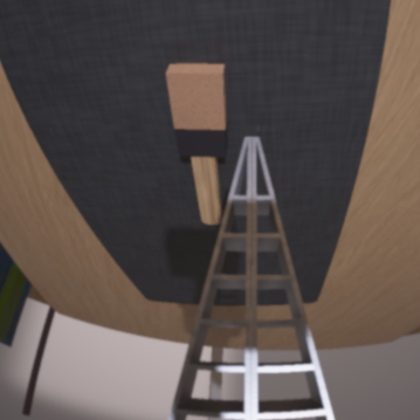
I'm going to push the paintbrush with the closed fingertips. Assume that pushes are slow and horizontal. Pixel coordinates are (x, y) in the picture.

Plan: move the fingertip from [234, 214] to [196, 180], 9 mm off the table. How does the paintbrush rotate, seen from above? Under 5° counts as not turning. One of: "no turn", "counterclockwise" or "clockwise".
clockwise
